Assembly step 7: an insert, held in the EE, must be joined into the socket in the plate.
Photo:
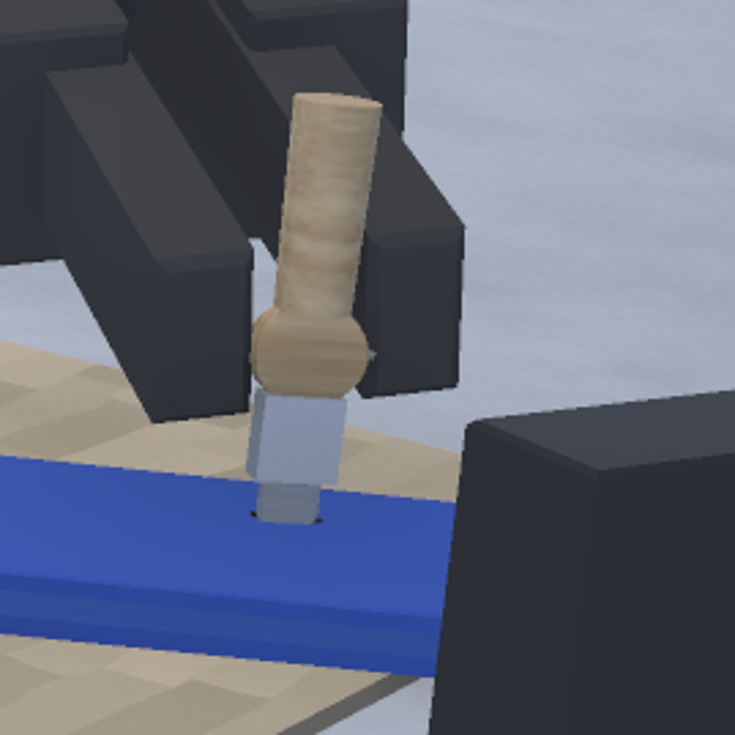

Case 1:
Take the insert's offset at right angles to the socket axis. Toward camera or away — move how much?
2.8 mm away from the camera.
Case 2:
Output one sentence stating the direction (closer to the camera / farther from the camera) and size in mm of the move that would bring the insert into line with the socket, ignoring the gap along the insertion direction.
Move it 2.8 mm farther from the camera.
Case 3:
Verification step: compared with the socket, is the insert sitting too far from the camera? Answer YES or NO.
NO
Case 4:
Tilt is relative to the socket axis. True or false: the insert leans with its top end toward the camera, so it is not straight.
False
